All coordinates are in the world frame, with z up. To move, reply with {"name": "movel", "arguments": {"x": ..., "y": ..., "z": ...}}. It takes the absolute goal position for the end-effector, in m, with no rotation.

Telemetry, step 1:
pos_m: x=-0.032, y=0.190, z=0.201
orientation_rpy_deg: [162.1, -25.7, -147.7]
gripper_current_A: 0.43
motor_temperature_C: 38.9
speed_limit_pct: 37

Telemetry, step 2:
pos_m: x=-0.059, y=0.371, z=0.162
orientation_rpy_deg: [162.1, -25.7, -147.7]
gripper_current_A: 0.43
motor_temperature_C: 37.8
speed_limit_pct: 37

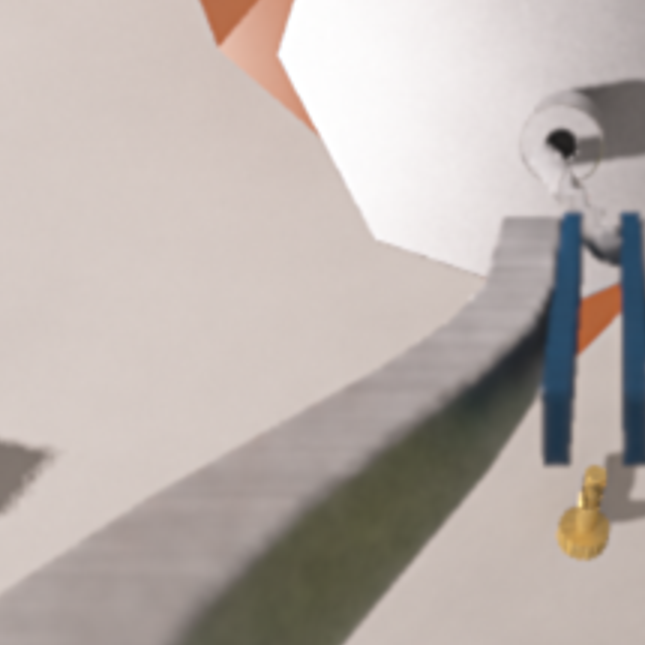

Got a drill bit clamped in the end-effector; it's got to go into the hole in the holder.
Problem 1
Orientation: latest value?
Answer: [162.1, -25.7, -147.7]
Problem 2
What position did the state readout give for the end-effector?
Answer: x=-0.059, y=0.371, z=0.162
